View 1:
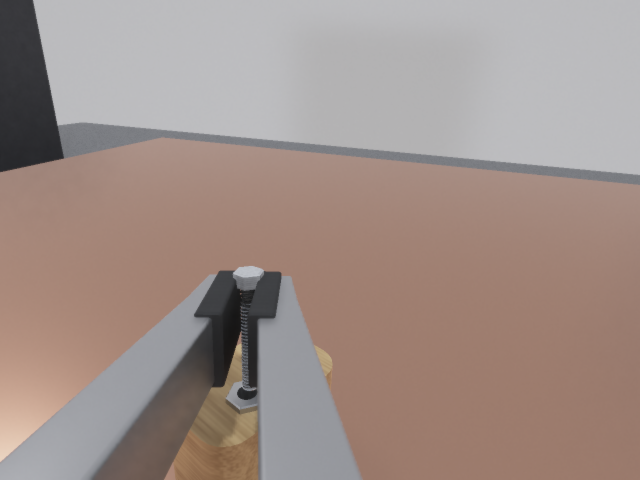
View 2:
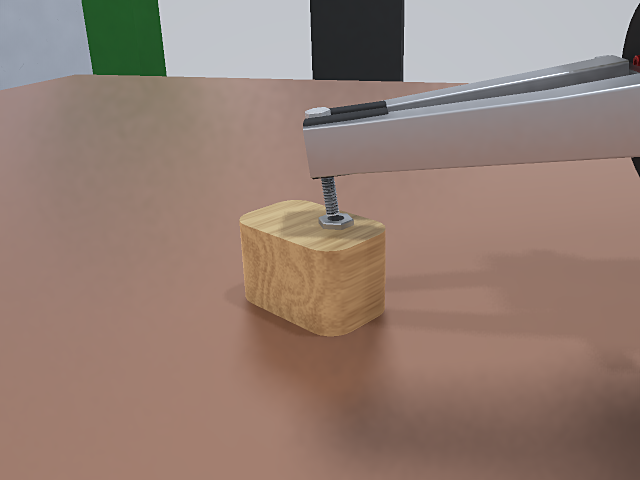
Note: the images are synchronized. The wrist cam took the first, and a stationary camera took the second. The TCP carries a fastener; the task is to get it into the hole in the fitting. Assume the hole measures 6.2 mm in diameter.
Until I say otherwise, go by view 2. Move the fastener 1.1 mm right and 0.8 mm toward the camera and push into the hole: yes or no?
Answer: No. Swing the fastener's top 6.8° right, pivoting on its leading end. Then make that move, and push it straight in.
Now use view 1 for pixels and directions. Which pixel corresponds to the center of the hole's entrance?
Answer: [247, 392]
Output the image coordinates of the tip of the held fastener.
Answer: [250, 386]
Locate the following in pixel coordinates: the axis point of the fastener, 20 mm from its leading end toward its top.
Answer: [249, 328]
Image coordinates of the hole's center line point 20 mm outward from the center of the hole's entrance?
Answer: [245, 338]
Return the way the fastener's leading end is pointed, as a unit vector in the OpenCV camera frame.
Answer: [-0.04, 0.96, 0.27]
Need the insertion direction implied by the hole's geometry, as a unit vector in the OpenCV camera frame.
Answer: [-0.05, 0.92, 0.38]
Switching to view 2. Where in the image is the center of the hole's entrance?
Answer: [335, 218]
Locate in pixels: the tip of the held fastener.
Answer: [332, 213]
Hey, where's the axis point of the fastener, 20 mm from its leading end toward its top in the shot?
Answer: [324, 160]
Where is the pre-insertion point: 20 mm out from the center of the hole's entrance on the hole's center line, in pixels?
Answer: [334, 164]
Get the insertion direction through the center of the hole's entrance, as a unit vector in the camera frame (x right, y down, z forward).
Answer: [0.03, 0.93, 0.38]
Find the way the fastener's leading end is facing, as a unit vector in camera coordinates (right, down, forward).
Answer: [0.15, 0.92, 0.37]
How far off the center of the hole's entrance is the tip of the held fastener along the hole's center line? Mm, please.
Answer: 1.3 mm
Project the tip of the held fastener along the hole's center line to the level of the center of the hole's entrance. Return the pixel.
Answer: [332, 217]
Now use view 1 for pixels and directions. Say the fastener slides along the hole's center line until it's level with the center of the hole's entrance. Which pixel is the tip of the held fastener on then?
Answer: [250, 389]
